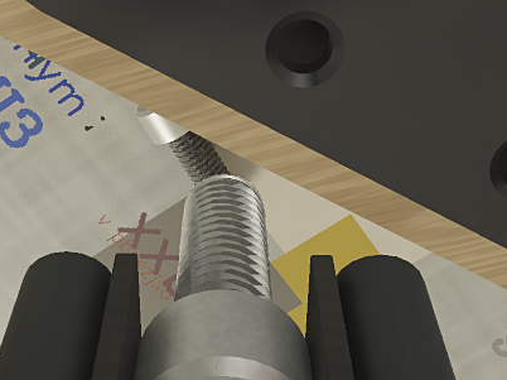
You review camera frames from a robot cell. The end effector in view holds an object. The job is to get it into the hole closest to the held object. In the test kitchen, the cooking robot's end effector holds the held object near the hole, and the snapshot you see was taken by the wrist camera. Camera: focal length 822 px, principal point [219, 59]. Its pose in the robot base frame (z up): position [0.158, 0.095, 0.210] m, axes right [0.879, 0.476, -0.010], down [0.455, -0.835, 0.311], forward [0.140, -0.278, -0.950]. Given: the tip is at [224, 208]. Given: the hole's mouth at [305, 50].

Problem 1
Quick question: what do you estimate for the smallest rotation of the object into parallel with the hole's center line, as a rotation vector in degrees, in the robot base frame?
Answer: [0, 0, 0]
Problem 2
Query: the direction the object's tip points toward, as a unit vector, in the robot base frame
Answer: [0.00, 0.00, -1.00]
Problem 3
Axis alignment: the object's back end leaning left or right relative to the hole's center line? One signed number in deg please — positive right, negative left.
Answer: 0
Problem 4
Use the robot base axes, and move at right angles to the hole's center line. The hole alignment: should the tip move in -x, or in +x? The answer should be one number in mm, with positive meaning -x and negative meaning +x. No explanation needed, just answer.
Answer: -10.8
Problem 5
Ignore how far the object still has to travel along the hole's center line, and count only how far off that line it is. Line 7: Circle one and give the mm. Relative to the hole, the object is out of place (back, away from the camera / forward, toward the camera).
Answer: Back, away from the camera, 1.8 mm
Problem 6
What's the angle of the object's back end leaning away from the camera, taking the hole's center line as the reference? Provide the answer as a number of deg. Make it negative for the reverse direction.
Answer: 0
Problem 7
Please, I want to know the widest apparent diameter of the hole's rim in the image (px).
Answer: 58 px
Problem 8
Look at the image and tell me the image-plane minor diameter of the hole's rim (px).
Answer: 55 px
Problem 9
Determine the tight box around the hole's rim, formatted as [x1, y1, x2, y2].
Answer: [276, 22, 333, 77]
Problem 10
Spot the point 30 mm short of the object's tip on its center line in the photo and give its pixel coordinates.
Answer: [222, 372]
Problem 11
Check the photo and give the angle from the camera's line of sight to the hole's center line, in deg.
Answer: 18 degrees
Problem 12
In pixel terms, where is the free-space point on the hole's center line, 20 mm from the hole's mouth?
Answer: [316, 87]
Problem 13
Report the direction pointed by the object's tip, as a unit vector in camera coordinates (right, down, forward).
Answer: [0.01, -0.31, 0.95]
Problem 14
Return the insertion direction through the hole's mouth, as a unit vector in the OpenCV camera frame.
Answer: [0.01, -0.31, 0.95]
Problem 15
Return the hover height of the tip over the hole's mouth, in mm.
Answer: 52.2 mm
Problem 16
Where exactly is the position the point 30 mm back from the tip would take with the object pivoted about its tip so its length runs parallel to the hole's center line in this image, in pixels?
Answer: [222, 372]
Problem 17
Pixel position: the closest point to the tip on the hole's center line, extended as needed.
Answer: [343, 179]
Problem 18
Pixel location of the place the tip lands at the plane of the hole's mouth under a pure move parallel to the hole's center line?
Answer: [225, 70]
